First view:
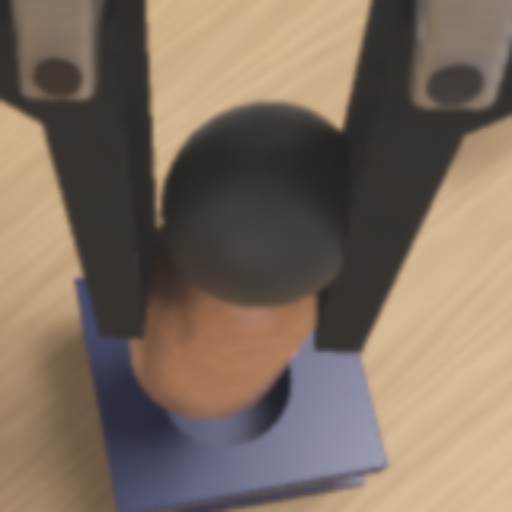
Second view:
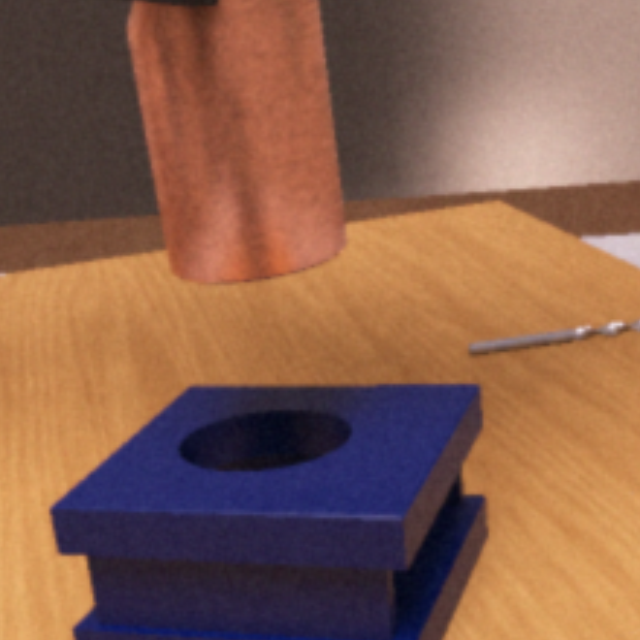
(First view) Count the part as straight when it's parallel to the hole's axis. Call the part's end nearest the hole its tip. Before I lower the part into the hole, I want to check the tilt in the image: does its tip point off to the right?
No
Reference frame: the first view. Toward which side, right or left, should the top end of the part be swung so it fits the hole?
left
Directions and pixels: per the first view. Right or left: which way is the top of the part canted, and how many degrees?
Right, 3 degrees
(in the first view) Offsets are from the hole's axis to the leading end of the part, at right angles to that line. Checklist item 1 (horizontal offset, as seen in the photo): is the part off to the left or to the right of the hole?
Left
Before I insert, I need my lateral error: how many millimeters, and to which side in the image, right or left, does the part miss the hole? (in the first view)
5.6 mm, left
